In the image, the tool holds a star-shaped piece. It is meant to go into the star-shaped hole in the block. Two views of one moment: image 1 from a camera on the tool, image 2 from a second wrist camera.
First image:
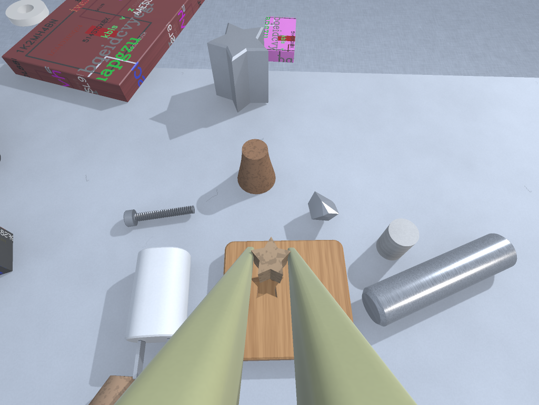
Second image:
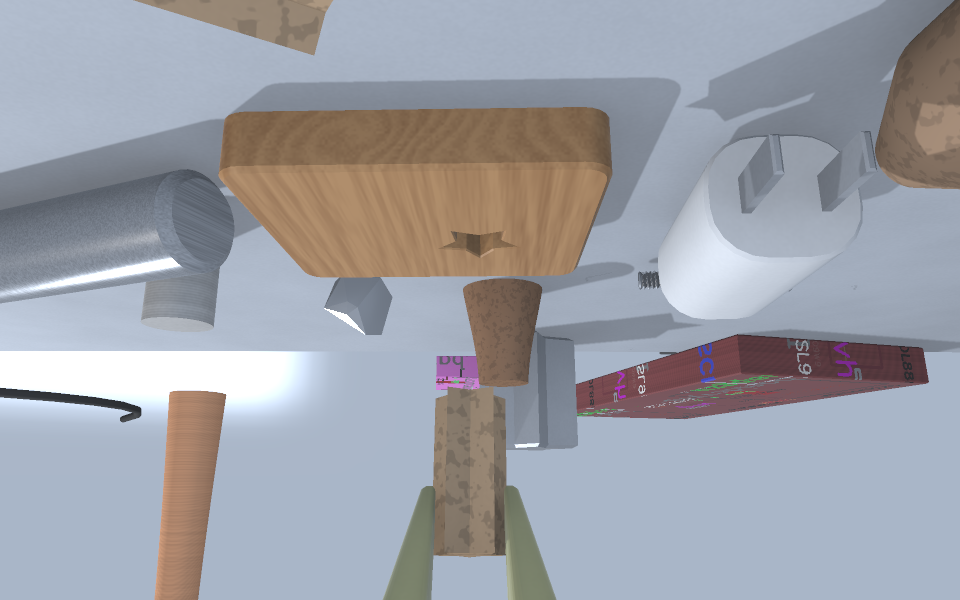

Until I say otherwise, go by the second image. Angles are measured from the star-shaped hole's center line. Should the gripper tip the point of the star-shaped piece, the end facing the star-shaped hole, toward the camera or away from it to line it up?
Toward the camera
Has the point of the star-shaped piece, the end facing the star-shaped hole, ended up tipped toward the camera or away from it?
Away from it
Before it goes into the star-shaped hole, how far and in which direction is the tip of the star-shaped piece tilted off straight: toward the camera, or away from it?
9° away from the camera
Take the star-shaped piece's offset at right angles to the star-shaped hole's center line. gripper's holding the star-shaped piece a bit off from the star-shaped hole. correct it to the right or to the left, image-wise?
to the right
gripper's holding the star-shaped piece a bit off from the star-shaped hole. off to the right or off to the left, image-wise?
to the left
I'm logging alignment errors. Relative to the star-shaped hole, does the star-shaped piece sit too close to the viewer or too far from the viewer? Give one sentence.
It sits too close to the viewer.
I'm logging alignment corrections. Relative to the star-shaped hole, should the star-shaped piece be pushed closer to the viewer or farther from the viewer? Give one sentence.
It should be pushed farther from the viewer.
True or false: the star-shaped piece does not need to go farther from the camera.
False
